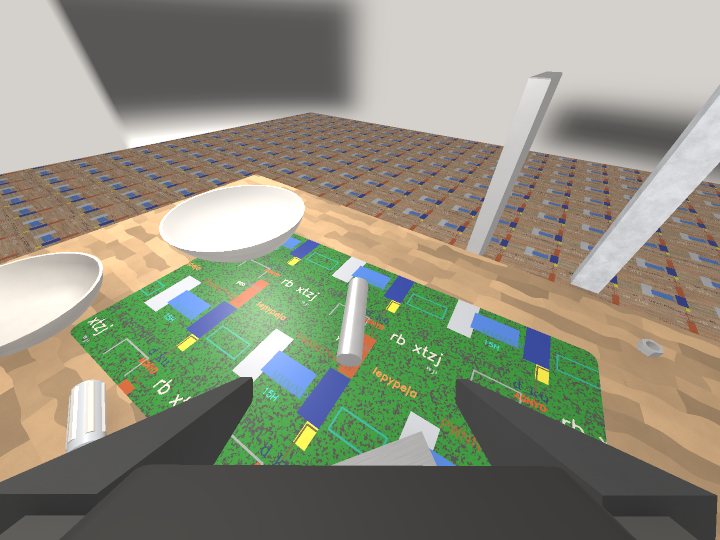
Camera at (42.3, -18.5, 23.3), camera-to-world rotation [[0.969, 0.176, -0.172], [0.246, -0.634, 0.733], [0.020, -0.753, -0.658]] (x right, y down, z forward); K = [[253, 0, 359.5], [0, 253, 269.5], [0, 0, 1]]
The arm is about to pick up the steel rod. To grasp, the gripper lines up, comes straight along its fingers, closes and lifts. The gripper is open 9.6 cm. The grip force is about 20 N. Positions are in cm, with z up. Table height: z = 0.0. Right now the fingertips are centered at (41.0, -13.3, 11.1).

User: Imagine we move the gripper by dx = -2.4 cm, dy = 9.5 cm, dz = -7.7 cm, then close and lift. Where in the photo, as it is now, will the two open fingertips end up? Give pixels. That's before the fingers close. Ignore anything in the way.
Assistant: (306, 321) and (405, 322)

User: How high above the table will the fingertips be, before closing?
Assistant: 3.4 cm

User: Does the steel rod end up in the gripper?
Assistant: No.
